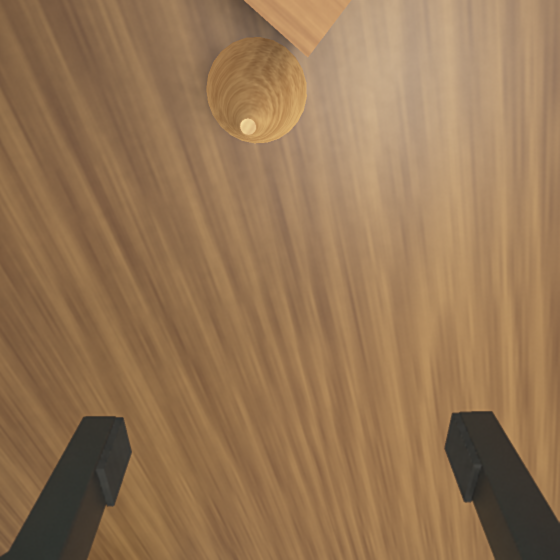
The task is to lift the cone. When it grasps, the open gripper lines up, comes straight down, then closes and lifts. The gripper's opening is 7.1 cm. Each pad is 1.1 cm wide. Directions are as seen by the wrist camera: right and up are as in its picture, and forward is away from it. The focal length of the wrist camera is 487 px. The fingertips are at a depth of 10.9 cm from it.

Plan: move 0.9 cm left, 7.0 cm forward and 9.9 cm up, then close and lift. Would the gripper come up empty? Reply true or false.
false
